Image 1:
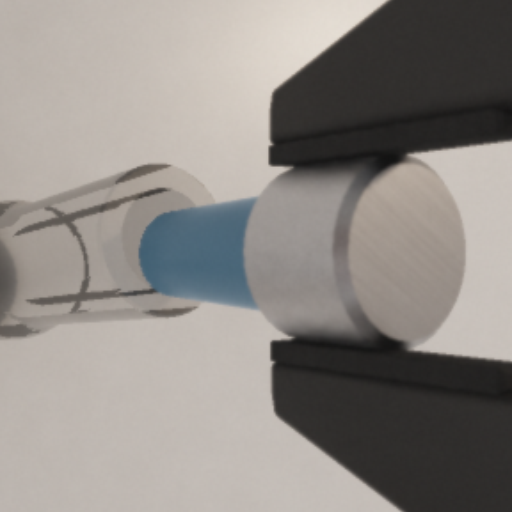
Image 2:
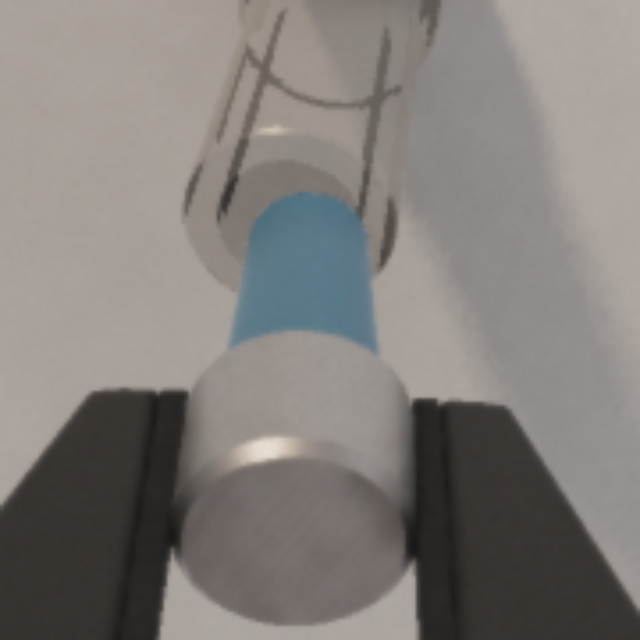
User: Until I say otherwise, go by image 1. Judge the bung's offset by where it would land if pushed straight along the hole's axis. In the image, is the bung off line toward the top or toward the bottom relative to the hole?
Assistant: Toward the bottom
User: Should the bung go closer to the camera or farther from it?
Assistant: Farther
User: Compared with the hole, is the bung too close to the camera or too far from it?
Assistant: Too close
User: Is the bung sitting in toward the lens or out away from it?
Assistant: in
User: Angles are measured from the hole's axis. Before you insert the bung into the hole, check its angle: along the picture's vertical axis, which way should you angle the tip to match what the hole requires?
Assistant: Down
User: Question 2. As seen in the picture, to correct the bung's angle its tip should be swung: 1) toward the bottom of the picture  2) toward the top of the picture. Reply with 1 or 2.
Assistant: 1
